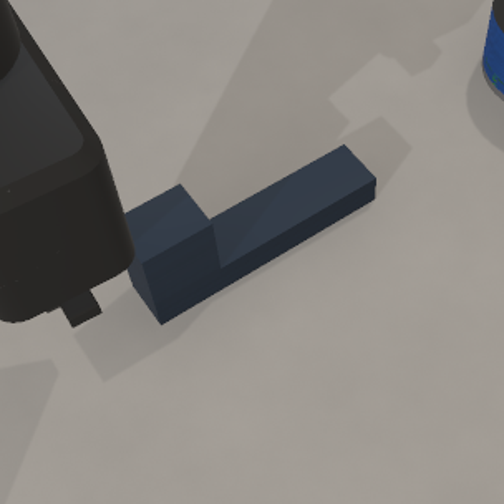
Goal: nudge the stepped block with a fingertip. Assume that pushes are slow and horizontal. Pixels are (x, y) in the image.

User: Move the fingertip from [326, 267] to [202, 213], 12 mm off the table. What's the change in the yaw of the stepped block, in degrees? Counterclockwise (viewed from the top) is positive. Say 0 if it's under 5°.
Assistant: 33
